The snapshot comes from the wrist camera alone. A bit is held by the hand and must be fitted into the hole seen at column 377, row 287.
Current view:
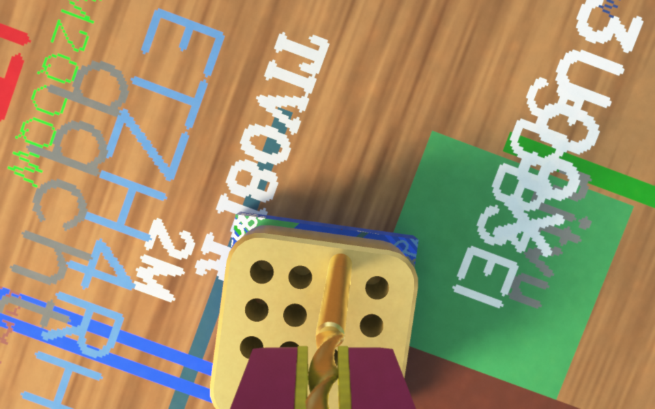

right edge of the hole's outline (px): [389, 287]
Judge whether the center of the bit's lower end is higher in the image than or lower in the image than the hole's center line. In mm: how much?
5.8 mm higher
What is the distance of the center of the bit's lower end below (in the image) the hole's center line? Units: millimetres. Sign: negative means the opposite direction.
-5.8
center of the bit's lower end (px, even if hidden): [340, 263]
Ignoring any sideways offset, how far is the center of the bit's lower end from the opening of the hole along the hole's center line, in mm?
Unclear when looking along the axis: probably 0 to 15 mm. A look from the side would help.
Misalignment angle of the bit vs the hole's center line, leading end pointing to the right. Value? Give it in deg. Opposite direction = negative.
5
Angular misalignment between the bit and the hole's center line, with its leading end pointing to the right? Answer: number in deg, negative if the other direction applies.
5
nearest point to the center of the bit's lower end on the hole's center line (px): [377, 288]
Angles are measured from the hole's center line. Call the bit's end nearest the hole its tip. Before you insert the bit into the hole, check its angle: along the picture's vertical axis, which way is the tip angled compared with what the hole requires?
Up
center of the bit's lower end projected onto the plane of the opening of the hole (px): [340, 263]
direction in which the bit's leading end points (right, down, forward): [0.08, -0.30, 0.95]
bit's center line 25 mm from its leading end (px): [333, 313]
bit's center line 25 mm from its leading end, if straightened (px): [344, 283]
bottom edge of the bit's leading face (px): [340, 271]
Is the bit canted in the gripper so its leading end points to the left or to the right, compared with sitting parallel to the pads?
right
